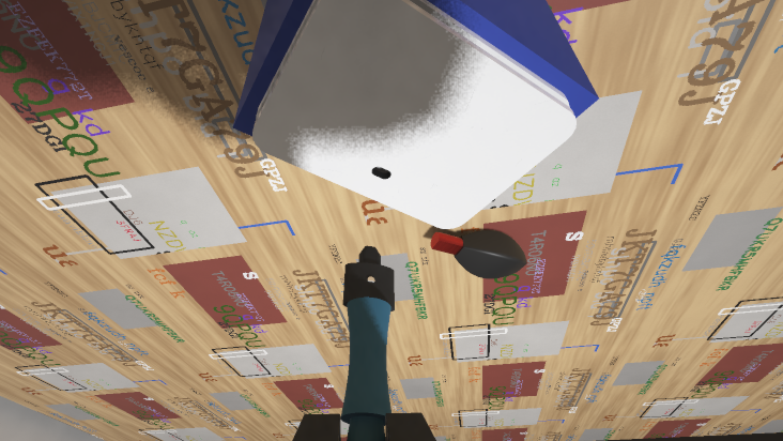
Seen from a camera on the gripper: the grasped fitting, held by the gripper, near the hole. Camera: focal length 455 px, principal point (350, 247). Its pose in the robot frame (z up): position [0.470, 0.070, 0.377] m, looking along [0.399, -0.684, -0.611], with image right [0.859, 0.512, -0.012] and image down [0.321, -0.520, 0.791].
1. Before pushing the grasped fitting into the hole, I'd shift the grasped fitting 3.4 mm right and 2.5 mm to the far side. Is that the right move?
No. Turn the grasped fitting 22° clockwise, as seen from its rear end. Then make that move, and guide it straight in.

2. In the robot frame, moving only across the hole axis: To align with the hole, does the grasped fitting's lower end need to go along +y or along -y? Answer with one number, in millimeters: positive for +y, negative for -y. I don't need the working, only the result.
-0.2

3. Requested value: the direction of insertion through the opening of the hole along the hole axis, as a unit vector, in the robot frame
[0.00, 0.00, -1.00]

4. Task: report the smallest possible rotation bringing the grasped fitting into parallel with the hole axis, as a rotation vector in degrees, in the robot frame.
[0, 2, 0]

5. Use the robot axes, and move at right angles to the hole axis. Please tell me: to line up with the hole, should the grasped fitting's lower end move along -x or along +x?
+x

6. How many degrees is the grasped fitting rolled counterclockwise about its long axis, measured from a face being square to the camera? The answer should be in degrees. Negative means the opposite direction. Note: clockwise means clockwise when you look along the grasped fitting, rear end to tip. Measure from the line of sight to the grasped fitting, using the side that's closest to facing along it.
-10

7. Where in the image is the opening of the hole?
(381, 172)

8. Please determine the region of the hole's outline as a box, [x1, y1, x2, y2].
[371, 166, 391, 179]

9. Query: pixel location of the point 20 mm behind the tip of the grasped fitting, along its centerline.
(368, 324)

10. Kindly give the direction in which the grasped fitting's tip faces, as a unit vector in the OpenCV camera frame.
[0.04, -0.78, 0.63]

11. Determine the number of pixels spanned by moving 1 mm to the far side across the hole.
2.7

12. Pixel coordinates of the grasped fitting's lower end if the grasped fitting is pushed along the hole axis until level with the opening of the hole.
(368, 166)

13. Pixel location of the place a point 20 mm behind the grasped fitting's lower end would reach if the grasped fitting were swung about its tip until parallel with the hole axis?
(371, 325)

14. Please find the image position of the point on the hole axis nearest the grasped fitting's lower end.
(384, 254)

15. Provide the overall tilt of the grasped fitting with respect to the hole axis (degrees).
2
